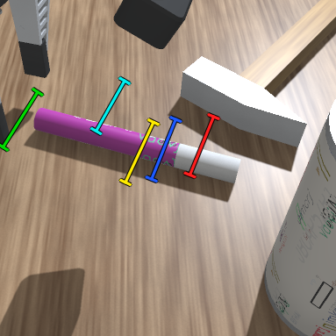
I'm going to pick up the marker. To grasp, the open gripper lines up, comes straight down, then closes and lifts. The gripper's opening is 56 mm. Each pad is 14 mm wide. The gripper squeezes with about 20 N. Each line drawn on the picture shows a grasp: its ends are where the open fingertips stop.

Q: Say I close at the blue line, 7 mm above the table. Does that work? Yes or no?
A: Yes
